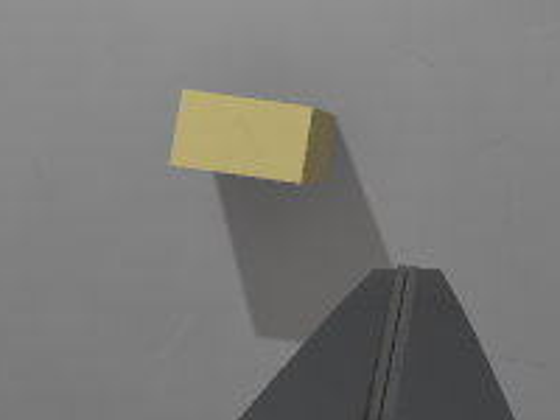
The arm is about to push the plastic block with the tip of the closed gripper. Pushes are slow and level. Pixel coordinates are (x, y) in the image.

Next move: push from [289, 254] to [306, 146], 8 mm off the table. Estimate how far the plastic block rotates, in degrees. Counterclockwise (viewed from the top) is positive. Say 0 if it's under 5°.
28
